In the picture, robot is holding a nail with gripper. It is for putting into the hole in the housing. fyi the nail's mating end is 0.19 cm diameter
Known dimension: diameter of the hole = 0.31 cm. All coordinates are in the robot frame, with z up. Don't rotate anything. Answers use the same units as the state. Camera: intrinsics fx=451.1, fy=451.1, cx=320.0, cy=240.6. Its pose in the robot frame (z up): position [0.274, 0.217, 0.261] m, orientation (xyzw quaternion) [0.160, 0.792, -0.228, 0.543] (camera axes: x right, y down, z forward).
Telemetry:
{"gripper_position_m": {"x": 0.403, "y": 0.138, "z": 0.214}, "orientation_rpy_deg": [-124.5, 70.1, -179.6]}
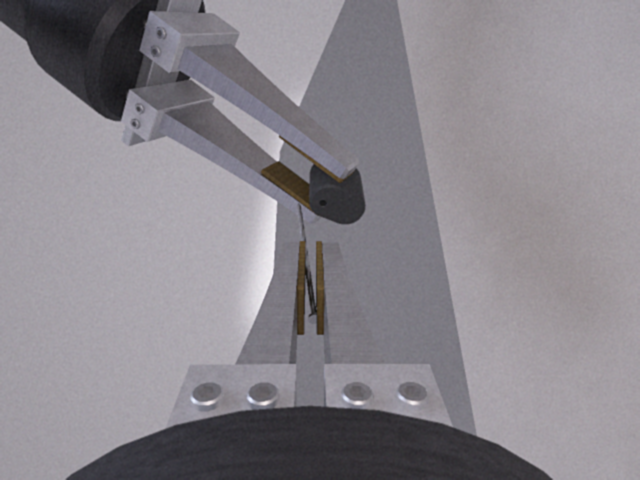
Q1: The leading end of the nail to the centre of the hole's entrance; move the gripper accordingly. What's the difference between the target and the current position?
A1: {"x": -0.002, "y": -0.001, "z": -0.011}
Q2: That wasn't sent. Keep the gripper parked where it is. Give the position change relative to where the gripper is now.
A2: {"x": 0.000, "y": 0.000, "z": 0.000}
